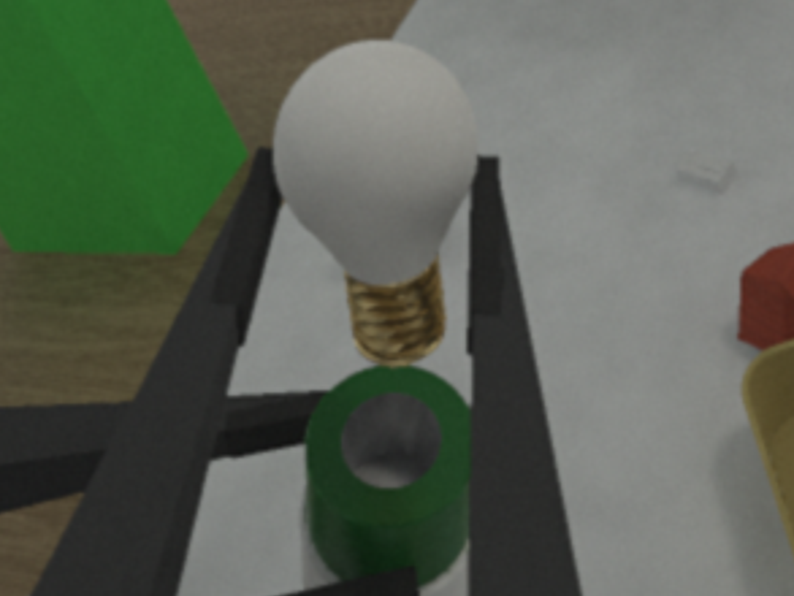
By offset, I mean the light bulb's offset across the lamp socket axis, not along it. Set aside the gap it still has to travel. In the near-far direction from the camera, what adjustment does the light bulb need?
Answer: Move it nearer the camera.
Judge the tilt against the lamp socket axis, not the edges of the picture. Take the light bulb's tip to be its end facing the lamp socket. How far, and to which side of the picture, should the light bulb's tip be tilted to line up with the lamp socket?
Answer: 6.2° to the left
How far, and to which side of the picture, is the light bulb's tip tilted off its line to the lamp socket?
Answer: 6.2° to the right
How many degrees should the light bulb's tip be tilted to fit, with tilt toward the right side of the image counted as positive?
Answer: -6.2°
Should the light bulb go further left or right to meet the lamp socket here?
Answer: left
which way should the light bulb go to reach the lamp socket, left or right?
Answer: left
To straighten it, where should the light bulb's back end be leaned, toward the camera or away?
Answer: It should be leaned toward the camera.
